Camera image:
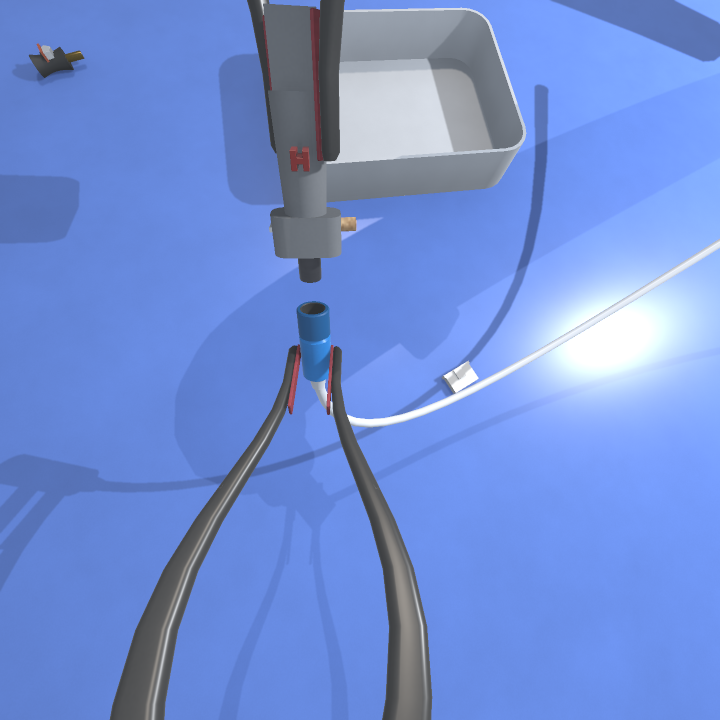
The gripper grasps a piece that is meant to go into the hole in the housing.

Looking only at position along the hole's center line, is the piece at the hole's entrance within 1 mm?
no
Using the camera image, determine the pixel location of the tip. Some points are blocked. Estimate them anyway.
(310, 278)
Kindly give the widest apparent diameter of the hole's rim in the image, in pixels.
24
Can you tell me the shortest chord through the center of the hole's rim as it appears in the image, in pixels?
11
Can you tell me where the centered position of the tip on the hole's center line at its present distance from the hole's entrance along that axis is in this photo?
(310, 278)
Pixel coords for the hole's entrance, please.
(312, 308)
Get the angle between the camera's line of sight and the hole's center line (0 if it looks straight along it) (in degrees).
61.8
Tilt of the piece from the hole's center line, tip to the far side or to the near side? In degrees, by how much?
0.0 degrees
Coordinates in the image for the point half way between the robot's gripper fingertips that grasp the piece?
(304, 156)
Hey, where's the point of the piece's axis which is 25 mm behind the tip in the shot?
(305, 199)
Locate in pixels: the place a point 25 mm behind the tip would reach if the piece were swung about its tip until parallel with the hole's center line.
(305, 199)
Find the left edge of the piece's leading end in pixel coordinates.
(299, 278)
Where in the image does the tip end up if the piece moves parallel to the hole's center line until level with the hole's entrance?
(312, 308)
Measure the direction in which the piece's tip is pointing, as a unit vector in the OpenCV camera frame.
[-0.03, 0.80, 0.59]
